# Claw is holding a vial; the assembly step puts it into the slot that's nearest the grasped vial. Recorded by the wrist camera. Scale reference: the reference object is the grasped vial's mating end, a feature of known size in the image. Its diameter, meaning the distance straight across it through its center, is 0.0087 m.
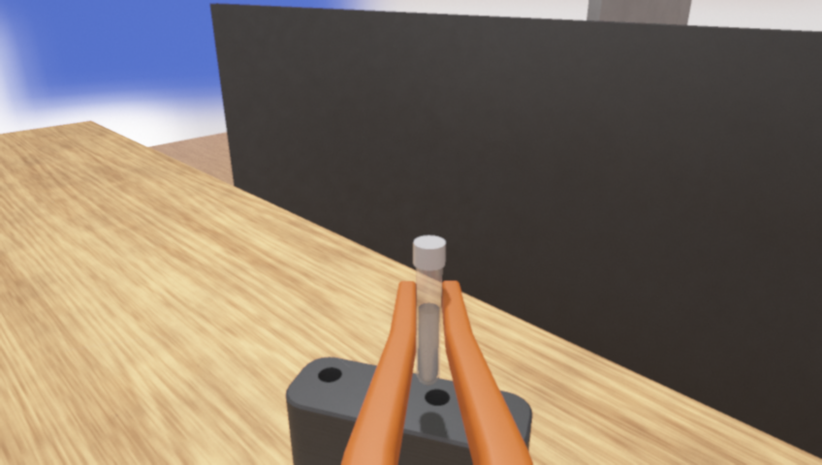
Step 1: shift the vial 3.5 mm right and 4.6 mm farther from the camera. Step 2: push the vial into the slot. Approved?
Yes. It's already straight, so go ahead.
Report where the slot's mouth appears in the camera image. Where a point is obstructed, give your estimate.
(437, 397)
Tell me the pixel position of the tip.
(428, 382)
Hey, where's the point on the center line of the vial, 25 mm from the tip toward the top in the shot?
(428, 323)
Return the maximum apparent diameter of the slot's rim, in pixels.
25
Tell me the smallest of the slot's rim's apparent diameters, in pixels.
17
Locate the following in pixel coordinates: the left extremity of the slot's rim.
(424, 397)
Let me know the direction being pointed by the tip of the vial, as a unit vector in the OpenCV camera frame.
[0.00, 0.92, 0.39]
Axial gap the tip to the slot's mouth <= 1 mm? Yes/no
No
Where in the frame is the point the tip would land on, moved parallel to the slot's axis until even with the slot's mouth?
(427, 405)
